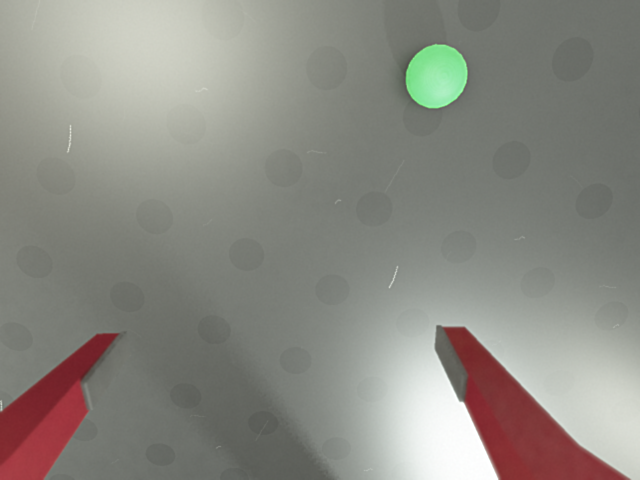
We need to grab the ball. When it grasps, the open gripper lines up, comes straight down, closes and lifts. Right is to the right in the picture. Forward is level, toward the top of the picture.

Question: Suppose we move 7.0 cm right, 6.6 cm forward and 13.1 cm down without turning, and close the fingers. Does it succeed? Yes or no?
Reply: Yes

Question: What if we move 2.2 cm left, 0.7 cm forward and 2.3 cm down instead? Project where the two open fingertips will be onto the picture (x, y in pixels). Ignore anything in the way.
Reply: (86, 280) and (347, 275)

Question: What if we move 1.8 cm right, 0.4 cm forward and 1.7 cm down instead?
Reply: (208, 300) and (479, 295)

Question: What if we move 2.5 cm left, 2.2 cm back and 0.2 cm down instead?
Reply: (58, 404) and (340, 398)

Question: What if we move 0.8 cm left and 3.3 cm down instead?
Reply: (144, 287) and (384, 283)

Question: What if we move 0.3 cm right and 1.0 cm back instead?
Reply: (144, 374) and (440, 368)

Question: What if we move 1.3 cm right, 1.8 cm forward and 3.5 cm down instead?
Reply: (203, 235) and (450, 230)

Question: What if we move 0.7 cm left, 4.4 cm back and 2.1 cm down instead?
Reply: (154, 414) and (387, 409)
